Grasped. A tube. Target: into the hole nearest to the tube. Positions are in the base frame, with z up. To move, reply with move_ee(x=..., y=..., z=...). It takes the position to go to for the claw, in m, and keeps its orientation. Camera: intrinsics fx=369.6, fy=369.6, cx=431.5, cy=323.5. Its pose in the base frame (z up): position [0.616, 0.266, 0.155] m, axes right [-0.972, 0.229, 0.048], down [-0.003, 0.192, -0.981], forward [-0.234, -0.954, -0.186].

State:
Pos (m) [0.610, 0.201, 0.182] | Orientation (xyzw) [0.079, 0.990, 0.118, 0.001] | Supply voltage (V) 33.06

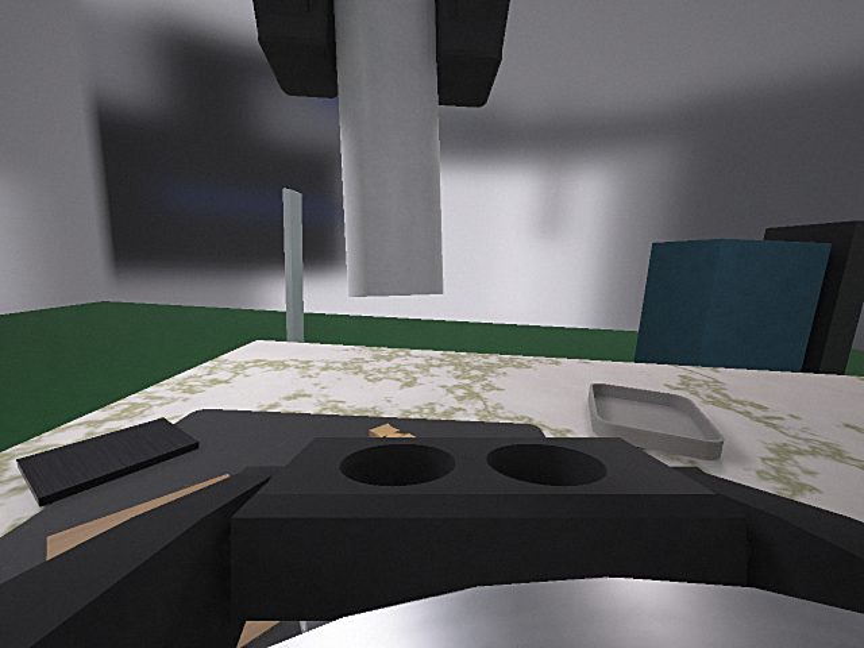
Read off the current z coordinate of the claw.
0.182 m
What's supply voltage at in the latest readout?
33.06 V
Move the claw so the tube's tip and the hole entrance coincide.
move_ee(x=0.609, y=0.203, z=0.153)
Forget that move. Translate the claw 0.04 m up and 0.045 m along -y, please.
move_ee(x=0.610, y=0.156, z=0.222)
